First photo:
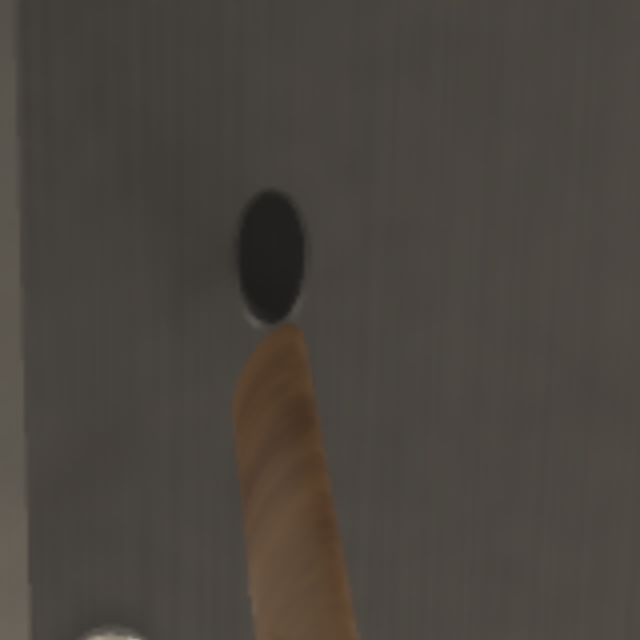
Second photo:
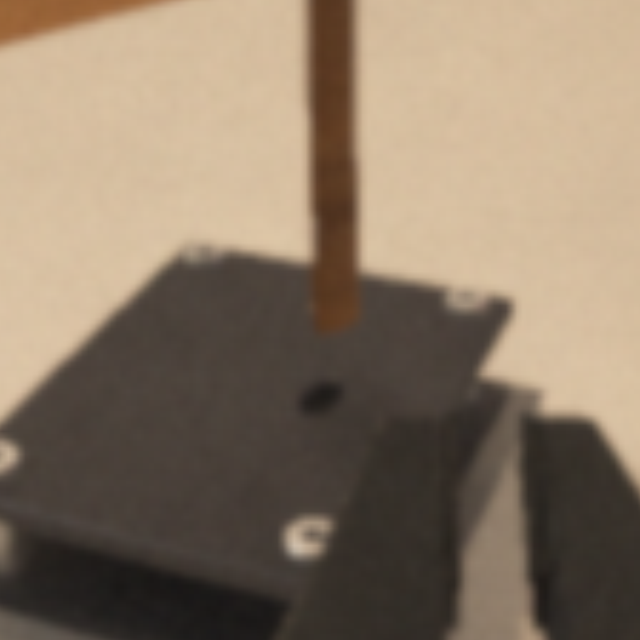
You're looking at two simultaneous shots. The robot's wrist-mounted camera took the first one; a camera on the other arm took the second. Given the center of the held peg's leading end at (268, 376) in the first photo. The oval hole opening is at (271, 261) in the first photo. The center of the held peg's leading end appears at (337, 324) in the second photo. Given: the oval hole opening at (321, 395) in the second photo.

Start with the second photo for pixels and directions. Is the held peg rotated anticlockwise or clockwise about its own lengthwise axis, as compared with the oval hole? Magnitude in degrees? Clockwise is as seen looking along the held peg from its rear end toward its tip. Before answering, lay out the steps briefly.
Across its tip, its midline runs from (315, 333) to (358, 315)
Matched to the oval hole, that would run from (326, 336) to (347, 312)
So it's rolled about 26° clockwise
Answer: clockwise, 26°
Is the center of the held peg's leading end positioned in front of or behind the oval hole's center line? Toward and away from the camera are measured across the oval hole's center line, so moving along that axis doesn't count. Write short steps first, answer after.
The second photo: tip at (337, 324), oval hole at (321, 395)
The first photo: tip at (268, 376), oval hole at (271, 261)
Let g be the gap along the axis, d the offset away from the second photo's camera, and s the offset to the right in the second photo
s ≈ 2.1 mm
In the second photo it looks 8.9 mm out along the axis: 0.85 g + 0.53 d = 8.9
In the first photo it looks 7.0 mm out along the axis: 0.29 g + 0.91 d + 0.3 s = 7.0
Solving: g = 7.6 mm, d = 4.6 mm
Answer: behind
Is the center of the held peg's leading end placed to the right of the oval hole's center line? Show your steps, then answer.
Tip at (337, 324), oval hole at (321, 395)
Gap along the axis ≈ 7.6 mm
Pushed straight in, it lands at (337, 376)
Its miss has a component of 16.5 px to the right
Scale that way ≈ 7.96 px/mm
Offset = 16.5 / 7.96 = 2.1 mm
Answer: yes
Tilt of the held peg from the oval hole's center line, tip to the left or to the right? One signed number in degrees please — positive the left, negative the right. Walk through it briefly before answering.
Tip at (337, 324)
30 mm back along its center line: (332, 91)
If it were straight, that would be at (337, 96)
The difference has a component of 5.0 px to the left
At about 8.65 px/mm, that's 5.0 / 8.65 = 0.6 mm
Its rear end leans asin(0.6 / 30) = 1° that way, so its tip points to the right
Answer: -1
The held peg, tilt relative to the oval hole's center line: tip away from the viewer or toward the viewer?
toward
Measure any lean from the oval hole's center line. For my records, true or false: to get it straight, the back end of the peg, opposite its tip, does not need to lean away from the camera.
True
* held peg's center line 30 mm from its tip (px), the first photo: (299, 601)
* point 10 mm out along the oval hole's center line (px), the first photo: (273, 309)
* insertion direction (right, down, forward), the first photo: [0.01, -0.38, 0.92]
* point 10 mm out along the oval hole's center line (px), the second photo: (320, 325)
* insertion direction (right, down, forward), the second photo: [-0.02, 0.87, 0.49]
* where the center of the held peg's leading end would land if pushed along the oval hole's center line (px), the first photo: (266, 337)
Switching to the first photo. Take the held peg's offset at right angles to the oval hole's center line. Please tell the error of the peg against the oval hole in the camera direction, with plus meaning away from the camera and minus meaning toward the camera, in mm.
+5.0 mm
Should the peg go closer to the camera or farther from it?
Closer
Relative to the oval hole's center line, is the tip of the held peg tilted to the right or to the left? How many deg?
left, 2°
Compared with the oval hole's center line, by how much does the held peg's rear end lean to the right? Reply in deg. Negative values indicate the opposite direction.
2
